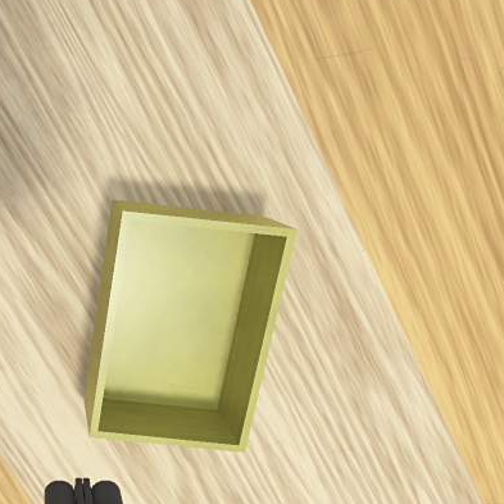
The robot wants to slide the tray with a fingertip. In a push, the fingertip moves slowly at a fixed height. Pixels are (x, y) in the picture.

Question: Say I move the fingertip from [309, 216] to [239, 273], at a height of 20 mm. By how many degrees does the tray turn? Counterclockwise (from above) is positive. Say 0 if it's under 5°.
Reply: 16
